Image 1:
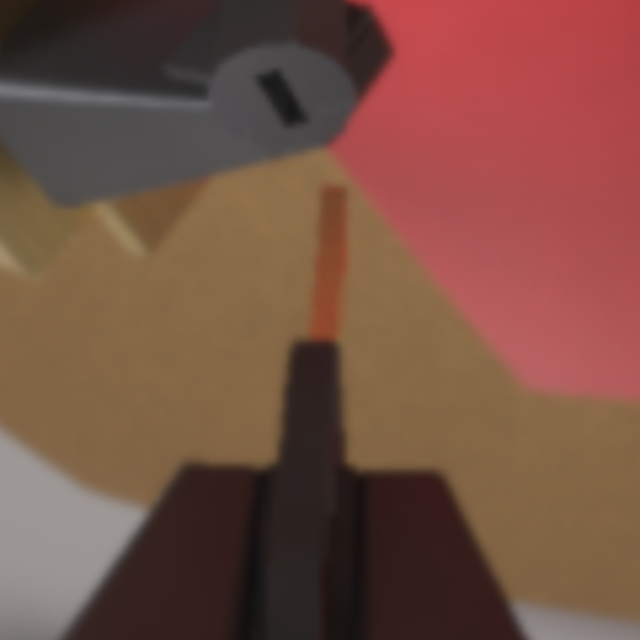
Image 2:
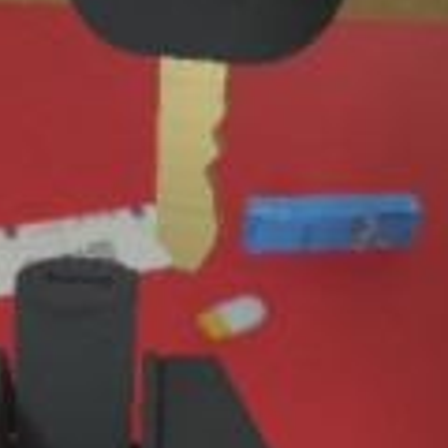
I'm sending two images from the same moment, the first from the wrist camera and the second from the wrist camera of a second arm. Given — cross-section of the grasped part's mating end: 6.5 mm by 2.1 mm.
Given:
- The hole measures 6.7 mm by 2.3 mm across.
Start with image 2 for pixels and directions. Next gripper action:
Tilt the grasped part's back end 3° further from the camera, pivoting on its tip. Turn it 20° anticlockwise, as seen from its back end. Move the grasped part 10.9 mm to the left. Then guide it straight in.
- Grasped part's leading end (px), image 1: [336, 192]
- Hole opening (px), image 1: [282, 99]
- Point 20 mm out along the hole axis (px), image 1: [274, 285]
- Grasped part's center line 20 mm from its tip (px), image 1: [323, 381]
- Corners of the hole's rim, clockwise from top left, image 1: [253, 75], [279, 68], [310, 121], [285, 128]
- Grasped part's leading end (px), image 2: [189, 265]
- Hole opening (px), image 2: [77, 279]
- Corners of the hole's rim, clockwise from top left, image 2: [45, 272], [112, 276], [111, 285], [42, 281]
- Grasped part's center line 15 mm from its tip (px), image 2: [195, 120]
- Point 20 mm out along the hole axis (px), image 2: [81, 82]
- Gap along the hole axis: 1.8 mm
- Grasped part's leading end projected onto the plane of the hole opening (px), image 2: [188, 281]
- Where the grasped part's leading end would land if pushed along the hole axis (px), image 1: [336, 177]
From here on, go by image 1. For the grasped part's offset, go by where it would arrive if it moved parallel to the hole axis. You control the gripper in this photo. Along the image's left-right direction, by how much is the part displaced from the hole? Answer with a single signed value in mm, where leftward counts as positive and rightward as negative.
-4.8 mm
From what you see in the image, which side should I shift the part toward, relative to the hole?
The left
